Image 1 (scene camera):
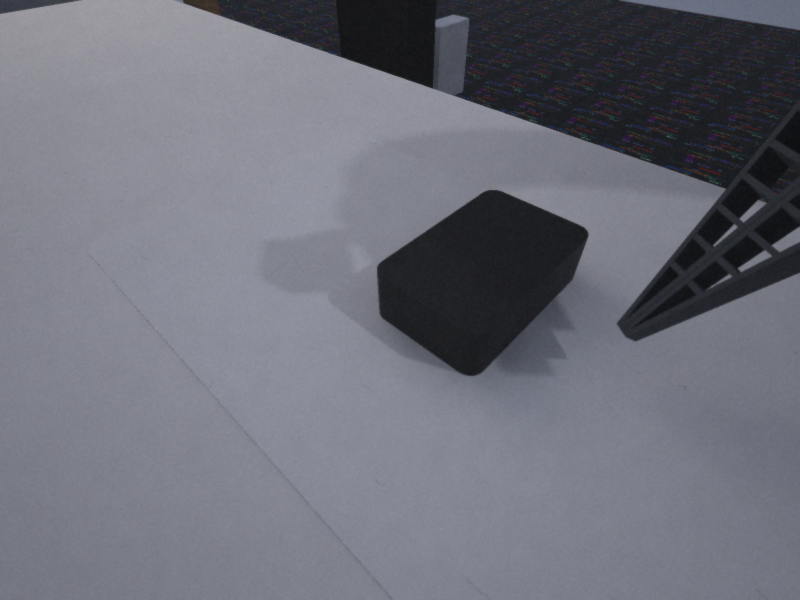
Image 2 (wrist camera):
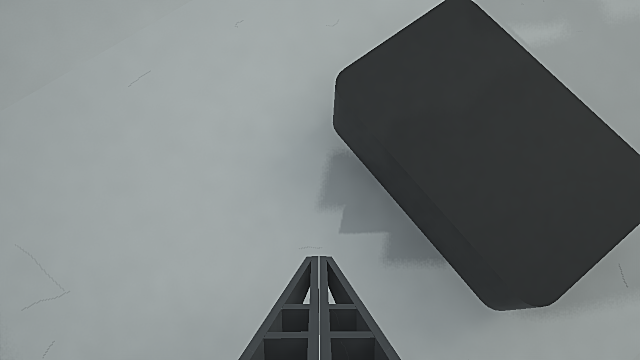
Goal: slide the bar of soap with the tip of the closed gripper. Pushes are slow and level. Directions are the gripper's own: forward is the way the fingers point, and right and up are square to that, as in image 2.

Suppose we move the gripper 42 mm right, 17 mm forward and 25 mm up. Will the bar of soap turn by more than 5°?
No.

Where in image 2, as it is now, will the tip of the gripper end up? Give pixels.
(453, 167)

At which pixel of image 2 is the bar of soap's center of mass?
(478, 149)

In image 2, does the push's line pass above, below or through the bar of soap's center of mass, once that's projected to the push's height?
Through it

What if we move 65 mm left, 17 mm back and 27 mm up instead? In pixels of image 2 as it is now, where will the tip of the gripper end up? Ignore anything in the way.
(39, 196)
